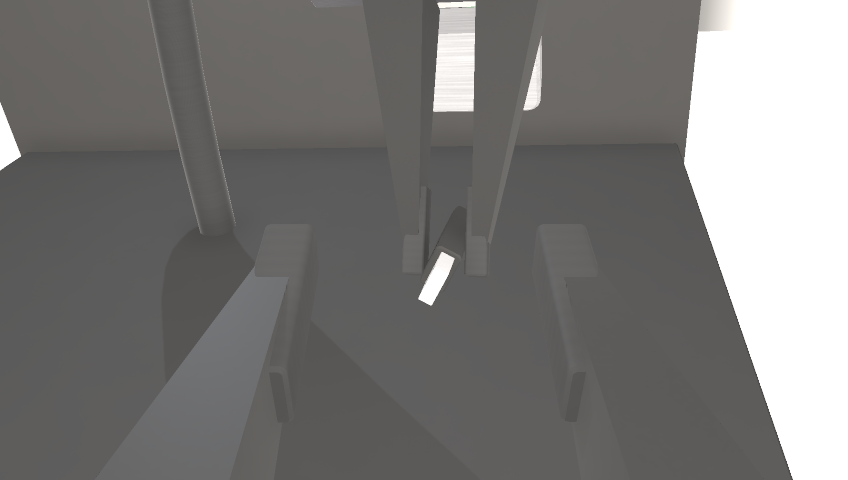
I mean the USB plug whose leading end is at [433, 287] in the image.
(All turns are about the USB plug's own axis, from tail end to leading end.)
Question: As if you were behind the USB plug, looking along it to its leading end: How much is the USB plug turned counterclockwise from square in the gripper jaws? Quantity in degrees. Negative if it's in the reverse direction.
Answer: 28
